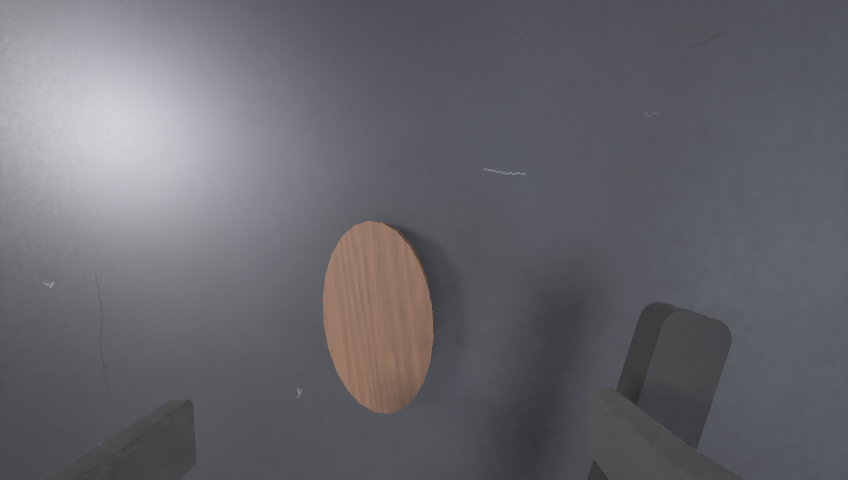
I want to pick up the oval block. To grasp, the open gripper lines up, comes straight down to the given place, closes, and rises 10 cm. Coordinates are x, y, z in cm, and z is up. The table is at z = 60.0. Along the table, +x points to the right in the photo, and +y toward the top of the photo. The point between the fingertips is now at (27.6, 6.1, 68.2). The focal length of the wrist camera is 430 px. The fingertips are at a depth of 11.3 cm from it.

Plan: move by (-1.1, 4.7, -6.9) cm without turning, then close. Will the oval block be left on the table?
No.

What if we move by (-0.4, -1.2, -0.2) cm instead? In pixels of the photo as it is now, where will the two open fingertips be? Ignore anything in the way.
(183, 472) and (568, 462)

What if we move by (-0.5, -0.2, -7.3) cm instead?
(272, 354) and (512, 347)
